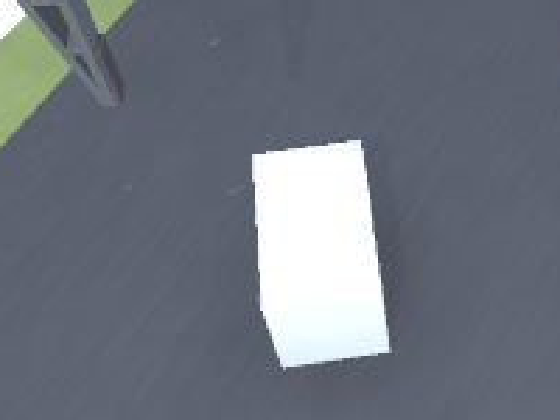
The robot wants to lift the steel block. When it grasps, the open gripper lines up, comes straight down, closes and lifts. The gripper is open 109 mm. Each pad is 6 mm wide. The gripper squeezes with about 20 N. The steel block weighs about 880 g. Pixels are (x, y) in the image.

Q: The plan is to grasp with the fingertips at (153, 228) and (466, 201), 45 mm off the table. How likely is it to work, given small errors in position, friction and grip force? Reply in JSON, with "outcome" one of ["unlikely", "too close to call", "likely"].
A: {"outcome": "too close to call"}
